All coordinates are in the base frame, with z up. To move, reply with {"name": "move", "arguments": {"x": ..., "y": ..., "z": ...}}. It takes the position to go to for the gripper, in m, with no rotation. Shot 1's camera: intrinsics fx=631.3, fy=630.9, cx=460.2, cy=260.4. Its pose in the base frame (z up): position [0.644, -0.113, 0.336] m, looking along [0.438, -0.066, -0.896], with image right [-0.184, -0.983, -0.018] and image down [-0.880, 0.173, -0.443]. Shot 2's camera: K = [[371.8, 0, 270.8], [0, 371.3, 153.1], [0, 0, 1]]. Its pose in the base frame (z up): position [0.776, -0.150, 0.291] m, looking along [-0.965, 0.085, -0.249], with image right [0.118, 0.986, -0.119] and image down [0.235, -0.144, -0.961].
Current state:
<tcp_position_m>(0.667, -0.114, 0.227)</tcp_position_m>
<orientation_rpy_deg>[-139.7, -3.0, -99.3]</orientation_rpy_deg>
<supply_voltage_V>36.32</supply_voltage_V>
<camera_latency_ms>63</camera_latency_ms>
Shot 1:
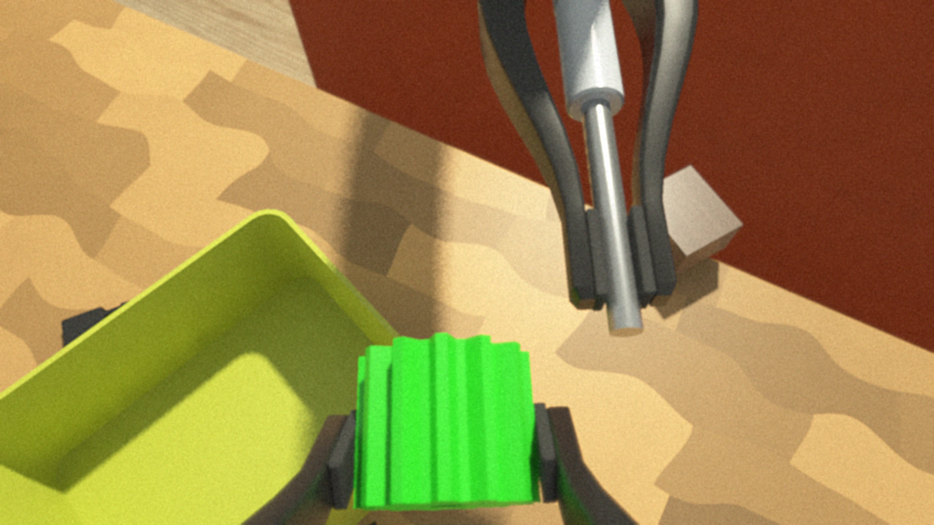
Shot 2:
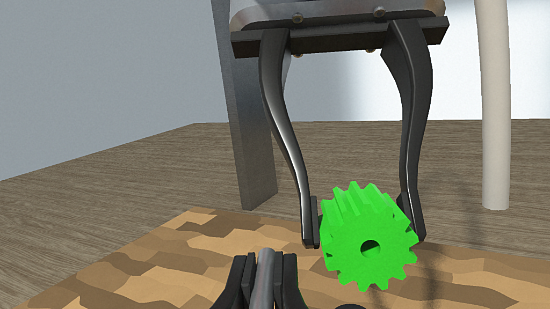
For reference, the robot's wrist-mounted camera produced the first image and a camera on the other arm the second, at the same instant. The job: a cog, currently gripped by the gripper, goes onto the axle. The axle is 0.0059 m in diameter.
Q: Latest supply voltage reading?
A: 36.32 V
